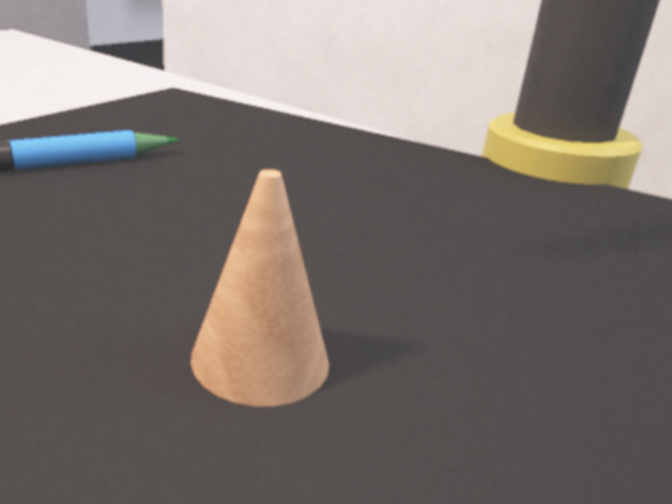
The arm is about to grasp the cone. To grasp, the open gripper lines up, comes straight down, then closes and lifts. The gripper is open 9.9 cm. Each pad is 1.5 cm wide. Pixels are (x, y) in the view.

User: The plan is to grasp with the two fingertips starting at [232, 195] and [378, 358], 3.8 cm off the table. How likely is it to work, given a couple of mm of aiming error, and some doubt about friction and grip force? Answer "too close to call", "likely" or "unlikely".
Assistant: likely
